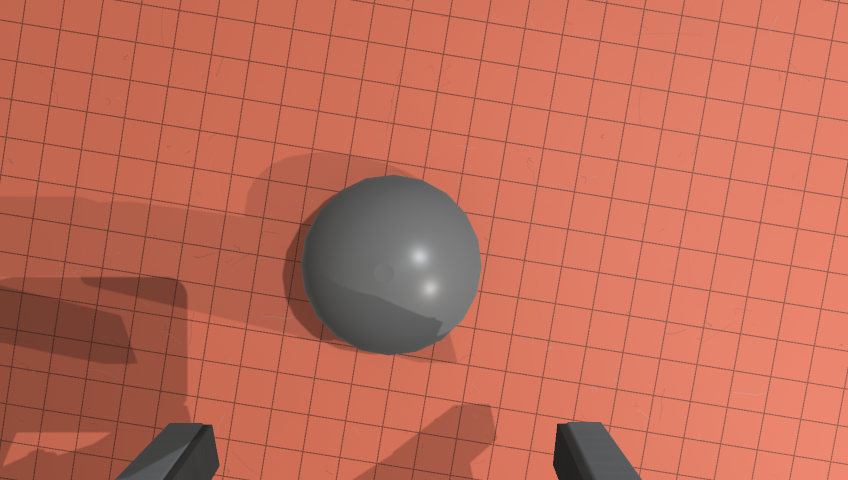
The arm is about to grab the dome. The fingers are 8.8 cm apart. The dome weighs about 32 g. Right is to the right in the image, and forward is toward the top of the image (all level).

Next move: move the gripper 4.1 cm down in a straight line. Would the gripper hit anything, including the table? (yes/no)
yes
